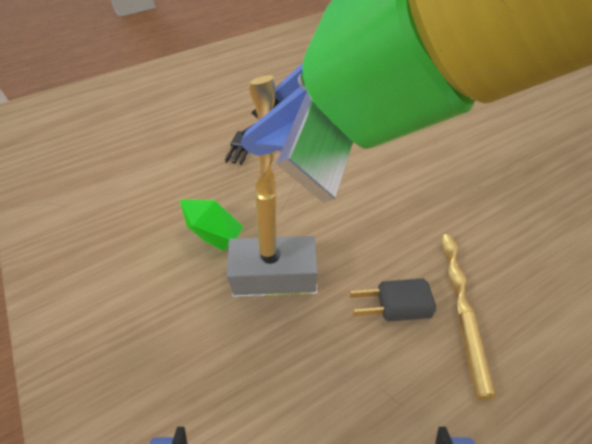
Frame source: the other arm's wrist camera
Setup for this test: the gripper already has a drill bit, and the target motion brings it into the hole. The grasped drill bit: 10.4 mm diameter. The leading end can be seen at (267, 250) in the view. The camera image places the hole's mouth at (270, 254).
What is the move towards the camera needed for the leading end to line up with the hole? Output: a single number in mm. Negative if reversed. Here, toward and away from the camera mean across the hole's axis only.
-2.5
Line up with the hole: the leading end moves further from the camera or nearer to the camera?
Further
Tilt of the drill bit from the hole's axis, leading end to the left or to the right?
Left
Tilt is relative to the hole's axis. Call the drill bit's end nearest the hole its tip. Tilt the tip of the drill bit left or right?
Right
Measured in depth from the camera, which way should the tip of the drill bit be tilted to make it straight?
Away from the camera
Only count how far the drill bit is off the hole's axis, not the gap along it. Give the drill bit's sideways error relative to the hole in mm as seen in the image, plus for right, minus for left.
-1.4 mm
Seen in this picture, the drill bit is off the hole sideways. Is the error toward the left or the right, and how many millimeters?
Toward the left, 1.4 mm
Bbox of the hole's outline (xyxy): [260, 245, 280, 263]
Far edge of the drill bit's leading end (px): (266, 245)
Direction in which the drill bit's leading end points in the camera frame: [-0.03, 0.67, 0.74]
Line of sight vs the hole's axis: 30°
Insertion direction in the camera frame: [0.02, 0.56, 0.83]
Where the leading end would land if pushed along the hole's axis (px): (268, 258)
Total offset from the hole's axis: 2.9 mm
